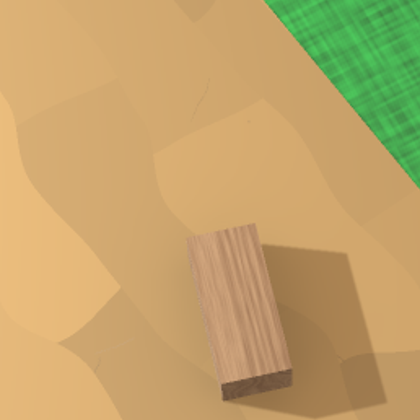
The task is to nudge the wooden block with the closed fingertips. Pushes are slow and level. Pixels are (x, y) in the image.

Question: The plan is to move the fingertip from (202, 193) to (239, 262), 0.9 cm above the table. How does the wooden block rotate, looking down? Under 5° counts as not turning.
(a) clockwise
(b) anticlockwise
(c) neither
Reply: a
